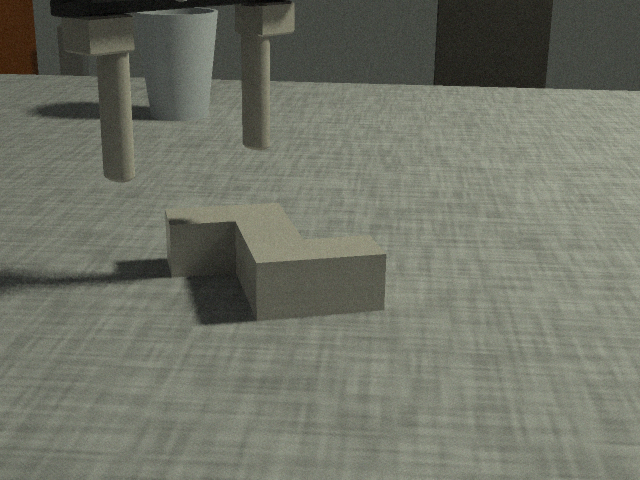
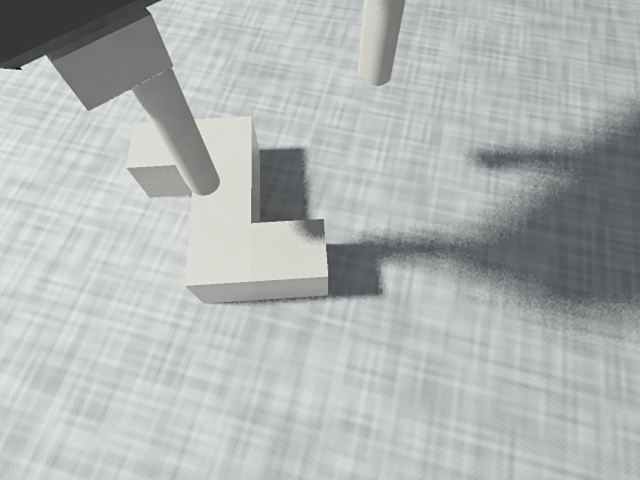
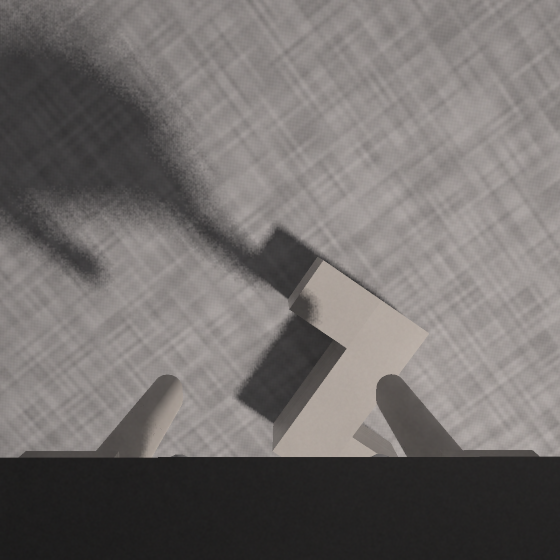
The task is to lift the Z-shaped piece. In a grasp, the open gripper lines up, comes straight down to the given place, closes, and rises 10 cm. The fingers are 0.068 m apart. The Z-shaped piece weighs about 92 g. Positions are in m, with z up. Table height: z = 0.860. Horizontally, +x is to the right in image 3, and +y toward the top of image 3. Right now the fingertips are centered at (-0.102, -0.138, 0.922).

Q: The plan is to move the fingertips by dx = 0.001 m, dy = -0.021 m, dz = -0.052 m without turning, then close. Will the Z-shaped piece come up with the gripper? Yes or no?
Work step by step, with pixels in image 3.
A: Open fingertips: (212, 391) and (350, 391)
Their height above the table: 0.010 m
Way in: a finger hits the Z-shaped piece at (365, 417).
Answer: No
